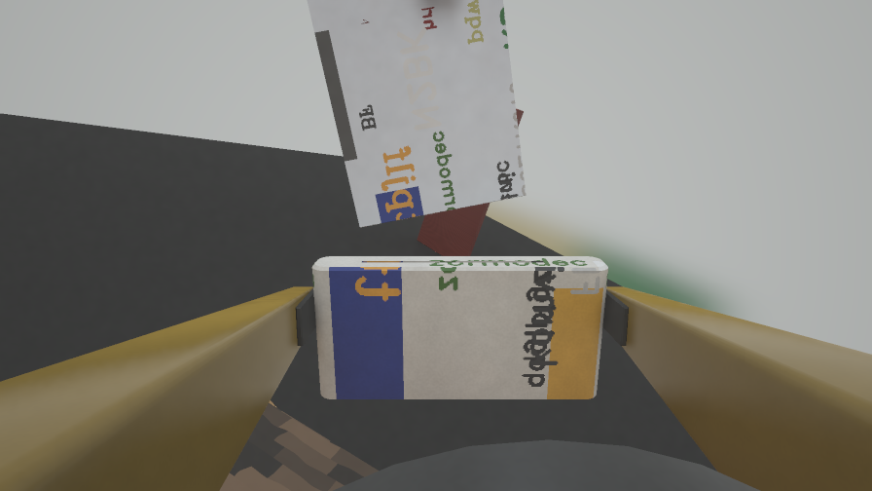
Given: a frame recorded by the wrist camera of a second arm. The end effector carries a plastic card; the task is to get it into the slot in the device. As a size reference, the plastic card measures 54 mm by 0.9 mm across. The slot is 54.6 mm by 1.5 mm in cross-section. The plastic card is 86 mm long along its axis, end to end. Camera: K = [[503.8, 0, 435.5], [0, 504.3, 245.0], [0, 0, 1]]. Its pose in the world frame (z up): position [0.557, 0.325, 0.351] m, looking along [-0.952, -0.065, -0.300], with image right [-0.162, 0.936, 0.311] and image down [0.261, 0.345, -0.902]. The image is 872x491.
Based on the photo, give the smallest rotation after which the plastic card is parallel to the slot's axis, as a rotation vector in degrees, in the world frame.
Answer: [-9, -5, -2]
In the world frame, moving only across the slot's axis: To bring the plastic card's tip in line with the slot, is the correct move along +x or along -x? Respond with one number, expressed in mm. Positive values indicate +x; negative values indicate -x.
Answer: +12.9
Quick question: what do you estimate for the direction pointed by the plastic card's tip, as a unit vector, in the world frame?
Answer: [-0.09, 0.46, -0.88]
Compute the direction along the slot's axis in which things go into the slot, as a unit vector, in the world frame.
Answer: [0.00, 0.32, -0.95]
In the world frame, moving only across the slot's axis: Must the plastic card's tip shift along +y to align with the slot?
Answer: Yes
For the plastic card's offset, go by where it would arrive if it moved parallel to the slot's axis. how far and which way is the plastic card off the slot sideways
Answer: 3.0 mm left
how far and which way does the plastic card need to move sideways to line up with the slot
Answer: 3.0 mm right
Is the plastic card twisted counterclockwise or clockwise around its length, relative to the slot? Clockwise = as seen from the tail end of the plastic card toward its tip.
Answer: Counterclockwise
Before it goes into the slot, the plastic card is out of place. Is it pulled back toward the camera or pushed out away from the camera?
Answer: Pushed out
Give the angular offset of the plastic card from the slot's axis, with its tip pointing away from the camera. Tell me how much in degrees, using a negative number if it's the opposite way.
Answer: +4
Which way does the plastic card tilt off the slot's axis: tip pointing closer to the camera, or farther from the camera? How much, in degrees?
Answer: Farther, 4 deg
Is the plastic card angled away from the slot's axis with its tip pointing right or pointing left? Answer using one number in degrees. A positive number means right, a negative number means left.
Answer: +10
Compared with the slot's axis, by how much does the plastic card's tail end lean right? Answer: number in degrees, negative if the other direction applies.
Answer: -10
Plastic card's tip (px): [443, 211]
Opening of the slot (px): [452, 261]
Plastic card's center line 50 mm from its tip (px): [414, 45]
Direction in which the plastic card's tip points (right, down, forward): [0.17, 0.93, 0.32]
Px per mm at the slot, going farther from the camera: 1.0
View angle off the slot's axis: 73 deg
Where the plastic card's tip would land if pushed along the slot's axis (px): [443, 249]
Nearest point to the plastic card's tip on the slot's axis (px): [452, 220]
